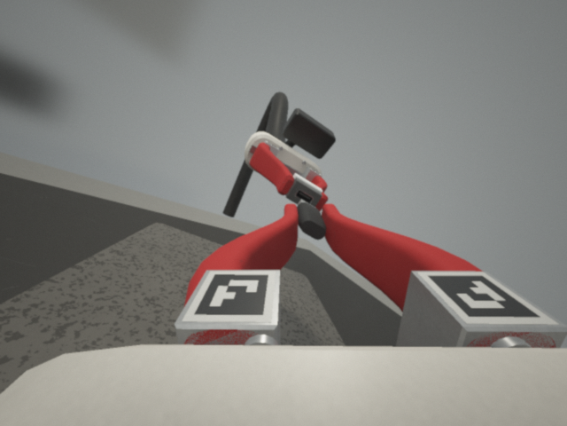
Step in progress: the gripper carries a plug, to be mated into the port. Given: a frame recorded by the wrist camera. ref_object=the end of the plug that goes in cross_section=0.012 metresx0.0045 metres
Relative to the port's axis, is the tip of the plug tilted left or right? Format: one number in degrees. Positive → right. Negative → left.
+0.2
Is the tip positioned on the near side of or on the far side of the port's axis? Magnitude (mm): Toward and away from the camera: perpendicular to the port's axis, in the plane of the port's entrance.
0 mm
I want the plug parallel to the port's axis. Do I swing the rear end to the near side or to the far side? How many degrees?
far side, 0.2°
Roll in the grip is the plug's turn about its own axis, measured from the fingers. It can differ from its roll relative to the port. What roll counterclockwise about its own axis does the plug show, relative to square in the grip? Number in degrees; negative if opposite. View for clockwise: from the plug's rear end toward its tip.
-31.2
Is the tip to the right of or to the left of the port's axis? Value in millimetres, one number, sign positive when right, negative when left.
0
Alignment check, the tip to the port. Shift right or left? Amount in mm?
0 mm
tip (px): (306, 206)
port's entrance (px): (304, 196)
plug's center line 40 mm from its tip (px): (313, 228)
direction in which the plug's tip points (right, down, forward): [0.02, -0.31, 0.95]
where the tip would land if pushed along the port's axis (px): (304, 196)
